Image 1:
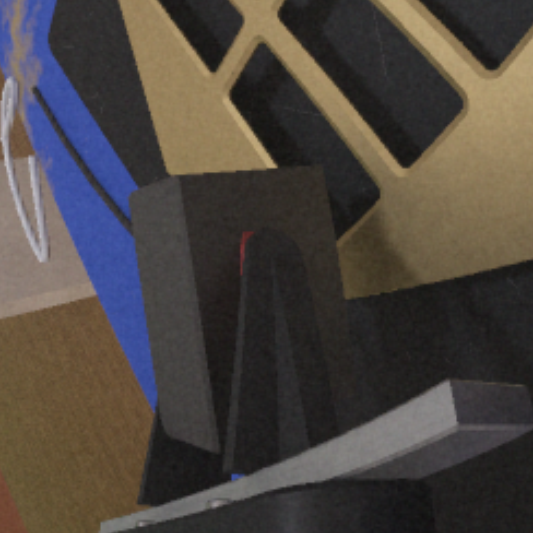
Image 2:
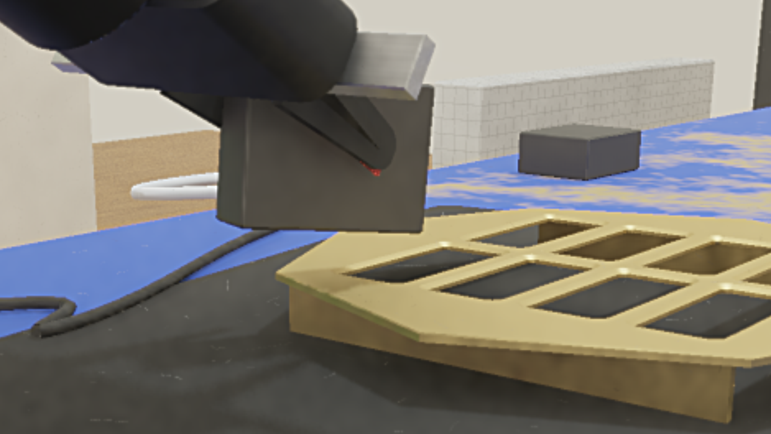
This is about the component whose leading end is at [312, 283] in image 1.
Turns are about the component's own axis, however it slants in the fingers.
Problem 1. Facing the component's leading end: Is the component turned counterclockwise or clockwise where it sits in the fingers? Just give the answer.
Counterclockwise

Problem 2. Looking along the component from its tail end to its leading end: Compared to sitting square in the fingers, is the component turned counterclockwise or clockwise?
Clockwise
